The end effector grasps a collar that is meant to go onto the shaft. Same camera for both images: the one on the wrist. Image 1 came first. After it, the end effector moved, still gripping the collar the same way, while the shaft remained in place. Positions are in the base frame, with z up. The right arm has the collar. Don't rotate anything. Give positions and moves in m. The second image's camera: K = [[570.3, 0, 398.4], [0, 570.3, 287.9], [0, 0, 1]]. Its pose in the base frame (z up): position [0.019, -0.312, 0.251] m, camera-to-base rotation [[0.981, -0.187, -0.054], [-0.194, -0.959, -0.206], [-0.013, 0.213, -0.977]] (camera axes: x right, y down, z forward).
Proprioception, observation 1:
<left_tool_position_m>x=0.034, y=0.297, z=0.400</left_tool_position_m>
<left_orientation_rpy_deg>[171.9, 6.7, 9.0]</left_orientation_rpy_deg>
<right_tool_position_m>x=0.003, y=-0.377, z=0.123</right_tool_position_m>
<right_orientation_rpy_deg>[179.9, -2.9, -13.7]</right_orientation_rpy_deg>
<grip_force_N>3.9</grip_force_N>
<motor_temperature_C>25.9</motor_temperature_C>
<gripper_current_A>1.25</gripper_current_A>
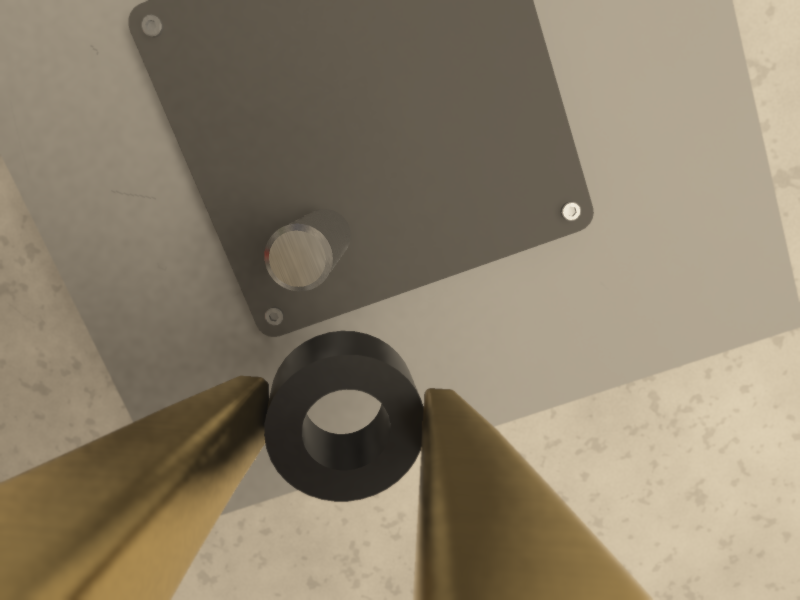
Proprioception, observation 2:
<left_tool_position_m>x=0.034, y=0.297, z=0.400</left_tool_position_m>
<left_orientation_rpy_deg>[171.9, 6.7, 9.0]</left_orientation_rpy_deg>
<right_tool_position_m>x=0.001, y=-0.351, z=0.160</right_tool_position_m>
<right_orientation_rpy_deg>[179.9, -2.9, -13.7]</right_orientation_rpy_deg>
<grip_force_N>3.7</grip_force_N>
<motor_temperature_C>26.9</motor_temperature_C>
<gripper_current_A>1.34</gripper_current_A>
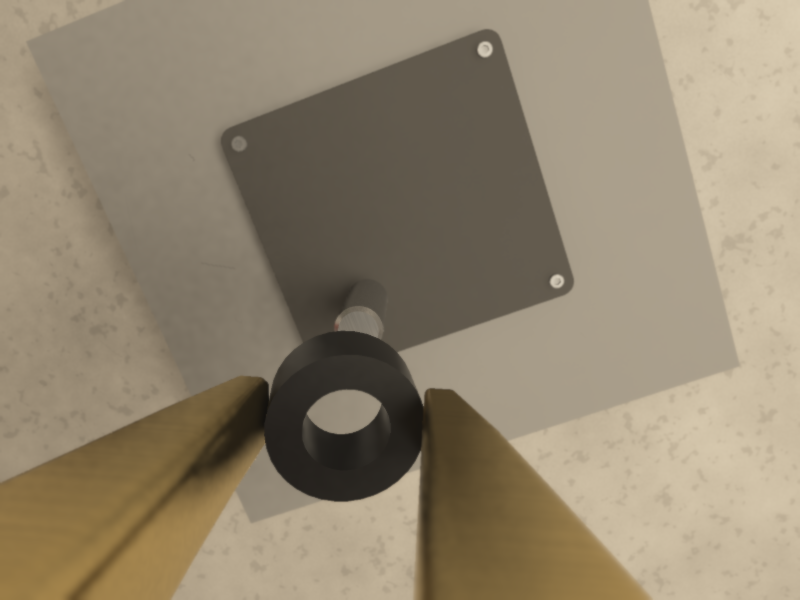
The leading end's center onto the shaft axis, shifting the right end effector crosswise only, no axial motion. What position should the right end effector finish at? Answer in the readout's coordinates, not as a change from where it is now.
x=0.001, y=-0.350, z=0.160
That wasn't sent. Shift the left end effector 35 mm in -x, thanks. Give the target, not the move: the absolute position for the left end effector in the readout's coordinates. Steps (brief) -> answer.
Now at x=0.034, y=0.297, z=0.400
Move by x=-0.035, y=0.000, z=0.000
x: 0.034 - 0.035 = -0.001
y: 0.297 + 0.000 = 0.297
z: 0.400 + 0.000 = 0.400
Final answer: x=-0.001, y=0.297, z=0.400
